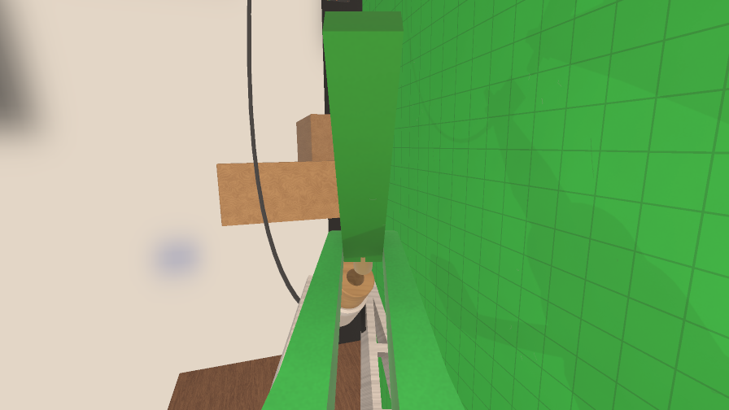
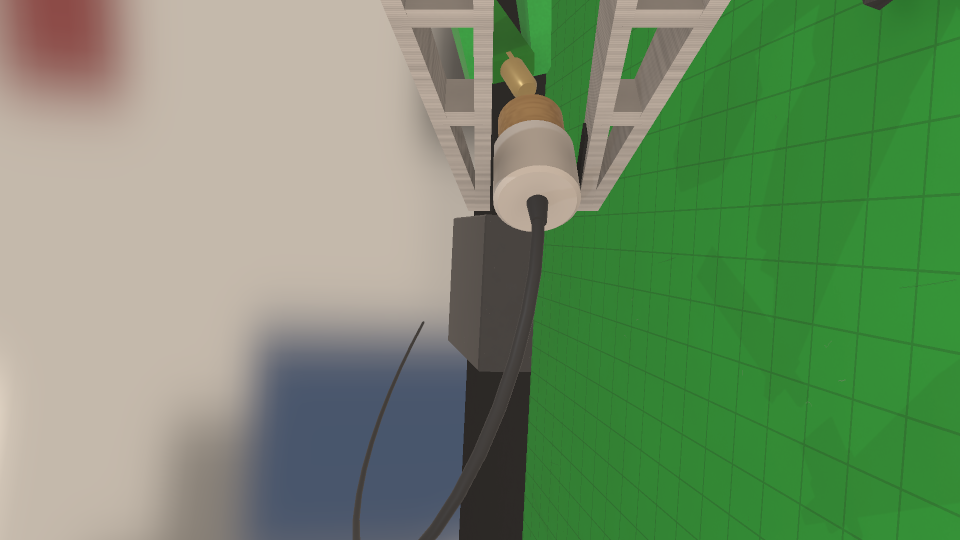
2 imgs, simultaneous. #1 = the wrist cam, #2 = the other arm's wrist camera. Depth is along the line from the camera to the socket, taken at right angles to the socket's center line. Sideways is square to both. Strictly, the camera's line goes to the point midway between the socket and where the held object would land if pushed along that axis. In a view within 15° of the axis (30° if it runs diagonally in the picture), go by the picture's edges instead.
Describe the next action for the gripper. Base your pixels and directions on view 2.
Tilt the gripped fitting's tail end 18° to the right and 3° away from the viewer, pivoting on its tip. Move the gripped fitting 1.7 mm away from the viewer. Then guide it straight in.

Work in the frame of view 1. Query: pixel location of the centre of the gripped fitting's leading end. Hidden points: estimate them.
(363, 268)

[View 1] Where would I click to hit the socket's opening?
(355, 277)

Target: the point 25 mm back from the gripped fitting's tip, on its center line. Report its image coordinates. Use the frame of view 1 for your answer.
(363, 230)

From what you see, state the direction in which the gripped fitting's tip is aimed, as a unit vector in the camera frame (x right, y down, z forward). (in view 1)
[0.00, 0.59, 0.80]

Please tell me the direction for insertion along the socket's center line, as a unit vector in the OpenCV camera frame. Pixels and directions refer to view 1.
[-0.30, 0.59, 0.75]

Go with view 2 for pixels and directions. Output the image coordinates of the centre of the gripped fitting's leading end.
(527, 91)

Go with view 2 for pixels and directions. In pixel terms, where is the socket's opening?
(530, 121)

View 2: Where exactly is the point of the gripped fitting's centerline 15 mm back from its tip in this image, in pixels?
(507, 61)

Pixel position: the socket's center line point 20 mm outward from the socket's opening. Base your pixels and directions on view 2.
(526, 77)

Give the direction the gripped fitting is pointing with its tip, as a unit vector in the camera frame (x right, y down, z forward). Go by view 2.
[0.30, 0.70, -0.65]

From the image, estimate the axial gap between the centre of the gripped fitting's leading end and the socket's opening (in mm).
10.4

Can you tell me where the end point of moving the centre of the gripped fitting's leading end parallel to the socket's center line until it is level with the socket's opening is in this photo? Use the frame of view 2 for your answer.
(529, 115)

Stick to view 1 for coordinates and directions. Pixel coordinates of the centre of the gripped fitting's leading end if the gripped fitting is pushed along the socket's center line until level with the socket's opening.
(354, 281)

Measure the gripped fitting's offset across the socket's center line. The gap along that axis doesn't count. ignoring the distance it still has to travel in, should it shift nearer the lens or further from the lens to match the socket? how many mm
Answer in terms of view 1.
further from the lens, 1.6 mm

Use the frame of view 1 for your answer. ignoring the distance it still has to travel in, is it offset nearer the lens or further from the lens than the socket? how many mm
nearer the lens, 1.6 mm

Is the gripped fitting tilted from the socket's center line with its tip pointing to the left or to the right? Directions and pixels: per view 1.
right

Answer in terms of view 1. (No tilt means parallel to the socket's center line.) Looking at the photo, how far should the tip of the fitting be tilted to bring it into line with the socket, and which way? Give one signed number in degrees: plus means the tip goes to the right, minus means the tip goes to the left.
-15°
